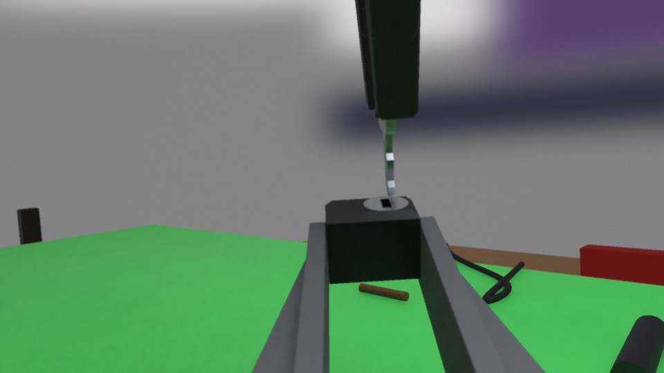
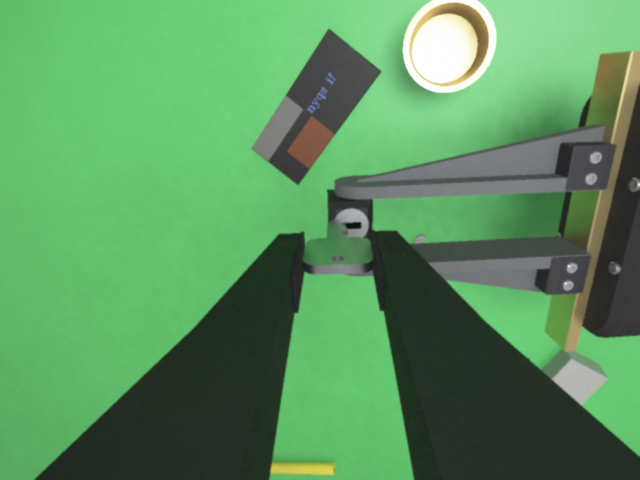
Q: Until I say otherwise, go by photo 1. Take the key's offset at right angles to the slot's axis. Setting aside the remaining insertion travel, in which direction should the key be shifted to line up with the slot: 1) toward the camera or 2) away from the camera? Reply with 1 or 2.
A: 1
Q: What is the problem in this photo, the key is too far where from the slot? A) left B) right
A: B
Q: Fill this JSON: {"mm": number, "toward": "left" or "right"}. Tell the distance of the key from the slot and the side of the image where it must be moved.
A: {"mm": 1.6, "toward": "left"}
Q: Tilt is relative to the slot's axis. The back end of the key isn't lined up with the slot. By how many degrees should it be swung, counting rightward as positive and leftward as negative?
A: +2°
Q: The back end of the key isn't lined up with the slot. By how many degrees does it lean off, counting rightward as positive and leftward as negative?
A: -2°
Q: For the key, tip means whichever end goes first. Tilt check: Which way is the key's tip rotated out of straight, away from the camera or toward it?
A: The tip is rotated 3° toward the camera.
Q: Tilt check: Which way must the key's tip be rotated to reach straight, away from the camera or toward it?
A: The tip must be rotated 3° away from the camera.
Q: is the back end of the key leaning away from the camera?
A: yes
